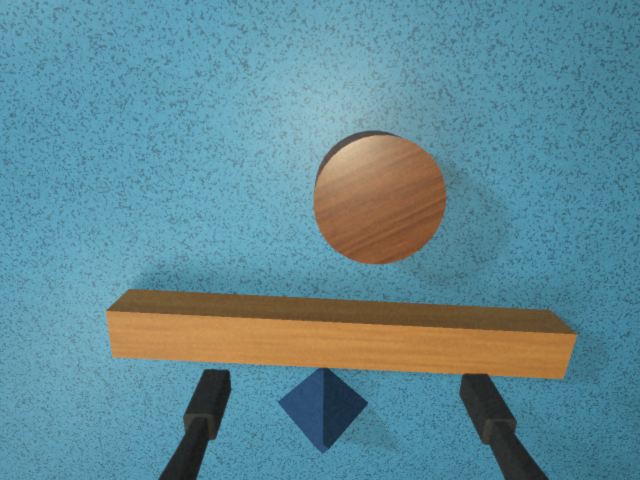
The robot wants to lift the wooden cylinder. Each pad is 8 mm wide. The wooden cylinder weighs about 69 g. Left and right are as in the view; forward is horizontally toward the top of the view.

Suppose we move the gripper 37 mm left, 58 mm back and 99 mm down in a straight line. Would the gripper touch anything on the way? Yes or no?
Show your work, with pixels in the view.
Path of the gripper's tip: [345, 382] to [279, 351]
Height above the table: 99 mm to -1 mm
After 87 mm, a finger hits the bar at [366, 365].
Answer: Yes
